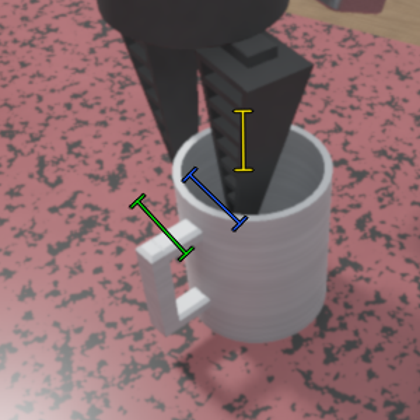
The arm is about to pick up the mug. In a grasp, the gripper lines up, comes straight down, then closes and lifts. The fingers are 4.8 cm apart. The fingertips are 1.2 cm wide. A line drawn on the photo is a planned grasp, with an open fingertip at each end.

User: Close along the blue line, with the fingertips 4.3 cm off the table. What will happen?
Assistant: It's held firmly, and lifts cleanly.
